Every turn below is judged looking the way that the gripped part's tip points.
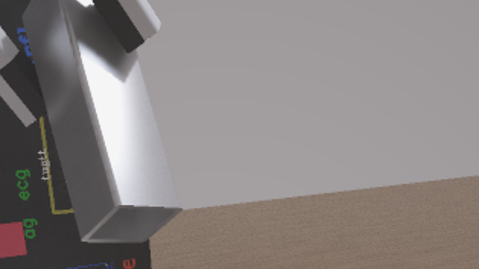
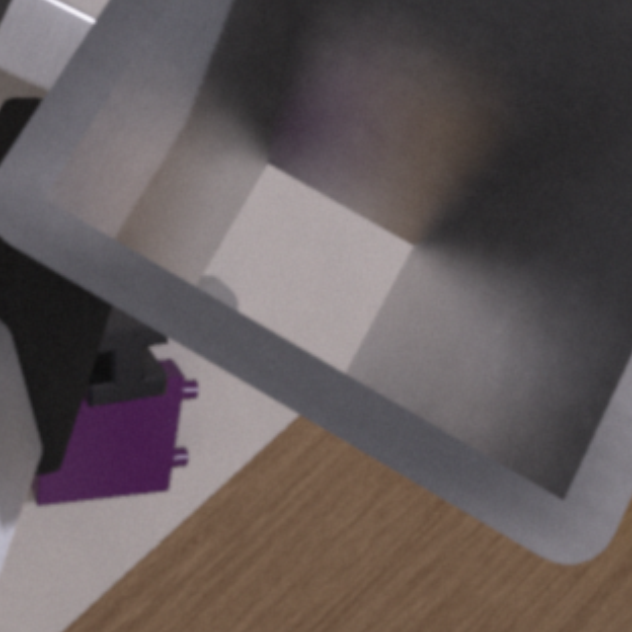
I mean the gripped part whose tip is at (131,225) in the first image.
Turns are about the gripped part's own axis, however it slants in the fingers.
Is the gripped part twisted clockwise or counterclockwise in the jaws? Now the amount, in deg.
Clockwise, 27.6°
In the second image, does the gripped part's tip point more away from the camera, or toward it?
Away
